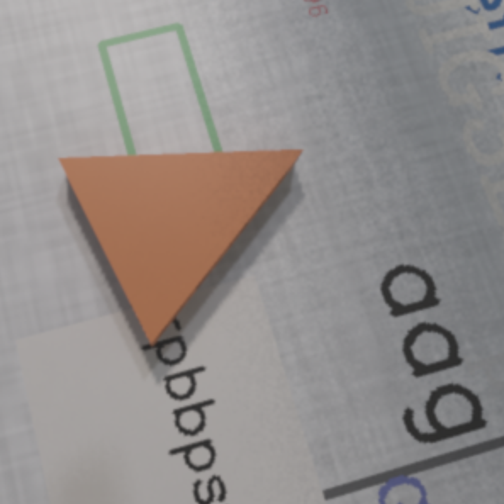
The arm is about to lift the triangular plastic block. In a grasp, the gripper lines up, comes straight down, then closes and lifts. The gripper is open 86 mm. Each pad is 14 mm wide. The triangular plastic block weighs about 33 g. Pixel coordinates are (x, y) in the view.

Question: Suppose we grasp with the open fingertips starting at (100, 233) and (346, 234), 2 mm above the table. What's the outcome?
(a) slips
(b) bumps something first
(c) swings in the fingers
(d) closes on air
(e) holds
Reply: b
